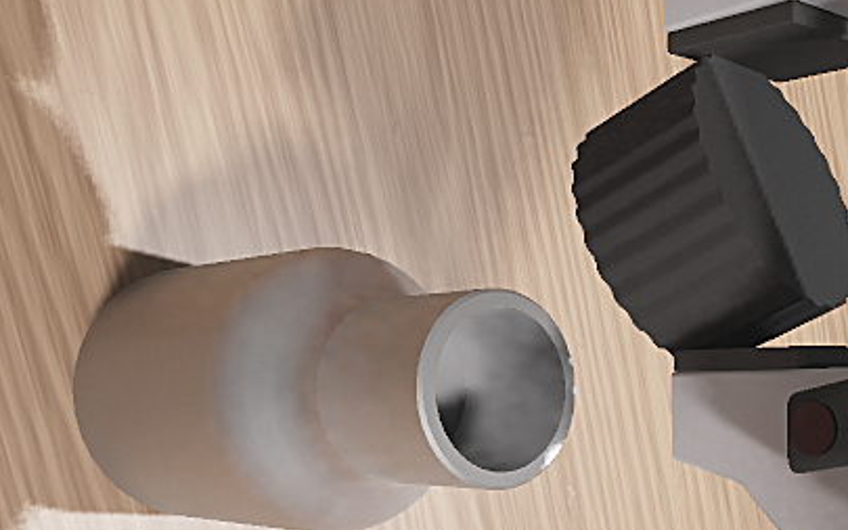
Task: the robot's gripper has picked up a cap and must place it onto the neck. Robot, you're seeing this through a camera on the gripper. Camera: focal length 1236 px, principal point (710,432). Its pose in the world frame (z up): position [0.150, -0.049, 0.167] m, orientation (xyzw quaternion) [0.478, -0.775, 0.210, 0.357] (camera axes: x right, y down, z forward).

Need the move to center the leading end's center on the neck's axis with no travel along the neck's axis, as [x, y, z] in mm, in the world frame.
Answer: [-9.4, 14.0, 0.0]
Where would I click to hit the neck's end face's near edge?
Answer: (423,398)
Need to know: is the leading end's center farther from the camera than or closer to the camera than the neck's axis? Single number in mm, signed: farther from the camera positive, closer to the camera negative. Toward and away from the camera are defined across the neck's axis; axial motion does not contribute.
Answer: 9.8
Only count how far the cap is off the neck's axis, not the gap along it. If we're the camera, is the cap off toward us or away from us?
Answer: away from us
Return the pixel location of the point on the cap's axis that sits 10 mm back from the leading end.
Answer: (741,201)
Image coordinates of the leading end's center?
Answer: (663,245)
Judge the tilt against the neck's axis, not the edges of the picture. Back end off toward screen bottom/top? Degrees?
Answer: Toward screen top, 21°
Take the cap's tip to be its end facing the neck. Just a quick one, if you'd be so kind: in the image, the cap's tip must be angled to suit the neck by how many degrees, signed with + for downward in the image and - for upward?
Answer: -21°
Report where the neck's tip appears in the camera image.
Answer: (503,389)
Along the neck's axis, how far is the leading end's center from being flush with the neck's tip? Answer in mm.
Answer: 15.1 mm
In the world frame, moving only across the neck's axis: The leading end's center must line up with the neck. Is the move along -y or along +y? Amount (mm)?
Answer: 14.0 mm +y
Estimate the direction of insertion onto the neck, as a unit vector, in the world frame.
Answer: [0.00, 0.00, -1.00]
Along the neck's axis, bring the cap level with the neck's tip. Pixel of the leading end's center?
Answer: (563,257)
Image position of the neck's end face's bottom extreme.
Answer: (511,485)
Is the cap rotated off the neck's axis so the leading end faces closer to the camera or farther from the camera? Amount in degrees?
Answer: 11 degrees closer
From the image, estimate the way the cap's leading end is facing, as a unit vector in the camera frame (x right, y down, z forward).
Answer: [-0.78, 0.36, 0.51]
